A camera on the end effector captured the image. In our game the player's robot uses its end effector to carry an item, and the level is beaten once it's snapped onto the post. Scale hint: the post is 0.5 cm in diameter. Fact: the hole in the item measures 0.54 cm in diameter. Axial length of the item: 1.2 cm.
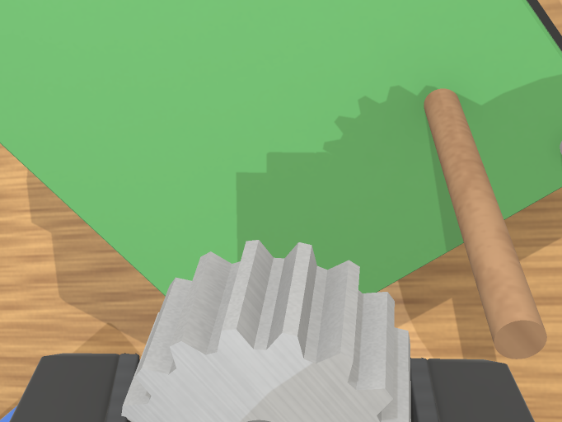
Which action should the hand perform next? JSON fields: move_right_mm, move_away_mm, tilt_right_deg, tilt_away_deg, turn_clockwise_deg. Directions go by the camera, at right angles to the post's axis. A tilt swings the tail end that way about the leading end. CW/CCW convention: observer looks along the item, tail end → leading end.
{"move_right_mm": 22.3, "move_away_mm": 5.9, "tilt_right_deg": 6, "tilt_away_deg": 4, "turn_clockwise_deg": 0}

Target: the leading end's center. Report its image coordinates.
(281, 345)

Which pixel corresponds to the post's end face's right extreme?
(546, 336)

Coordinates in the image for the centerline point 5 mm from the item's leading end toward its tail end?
(274, 383)

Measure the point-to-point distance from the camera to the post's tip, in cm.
9.1 cm

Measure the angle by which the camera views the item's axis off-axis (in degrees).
41.7

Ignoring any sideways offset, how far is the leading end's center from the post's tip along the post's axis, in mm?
2.6 mm

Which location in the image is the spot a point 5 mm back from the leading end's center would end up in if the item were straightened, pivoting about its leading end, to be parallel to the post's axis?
(281, 386)
